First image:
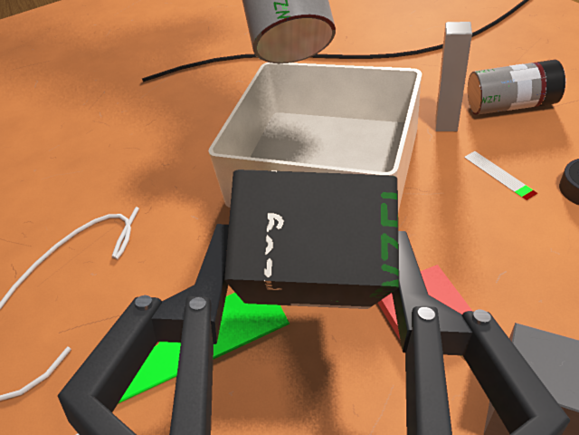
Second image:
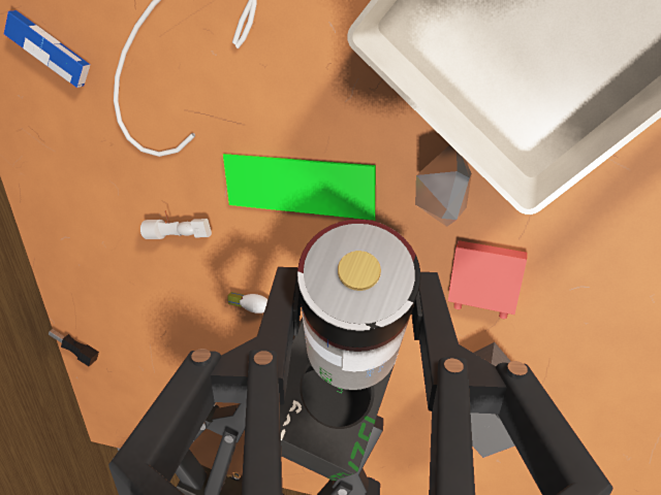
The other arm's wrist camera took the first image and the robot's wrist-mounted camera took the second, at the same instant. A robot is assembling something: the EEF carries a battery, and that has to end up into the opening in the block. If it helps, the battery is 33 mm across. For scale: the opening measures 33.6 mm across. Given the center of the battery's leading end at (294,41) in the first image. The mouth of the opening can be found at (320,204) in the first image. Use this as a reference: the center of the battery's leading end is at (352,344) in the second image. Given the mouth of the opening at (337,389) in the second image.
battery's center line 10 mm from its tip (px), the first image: (289,18)
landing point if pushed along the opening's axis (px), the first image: (287,199)
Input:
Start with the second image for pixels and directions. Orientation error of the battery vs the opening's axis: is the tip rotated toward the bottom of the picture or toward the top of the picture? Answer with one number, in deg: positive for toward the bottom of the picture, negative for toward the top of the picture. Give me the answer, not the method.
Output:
+1
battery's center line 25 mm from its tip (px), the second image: (354,319)
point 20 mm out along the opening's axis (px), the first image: (322,152)
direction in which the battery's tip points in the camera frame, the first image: [0.21, 0.96, -0.19]
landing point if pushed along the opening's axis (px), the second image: (311,385)
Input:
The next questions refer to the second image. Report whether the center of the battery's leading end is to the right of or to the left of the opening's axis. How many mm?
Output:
12.7 mm left
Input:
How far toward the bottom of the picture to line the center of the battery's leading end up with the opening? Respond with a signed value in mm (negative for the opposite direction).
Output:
+0.7
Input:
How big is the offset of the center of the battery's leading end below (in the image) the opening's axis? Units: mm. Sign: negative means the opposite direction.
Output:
-0.7
